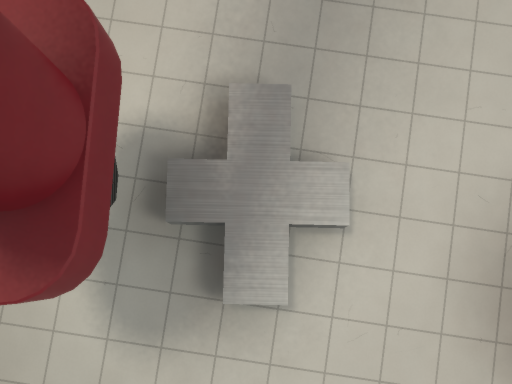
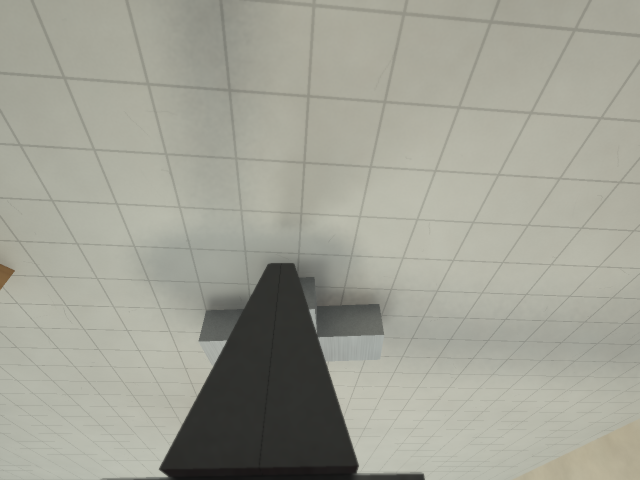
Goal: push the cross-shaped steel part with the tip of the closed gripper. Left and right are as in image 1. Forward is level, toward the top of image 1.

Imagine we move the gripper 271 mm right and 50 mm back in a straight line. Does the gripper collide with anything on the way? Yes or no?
Yes
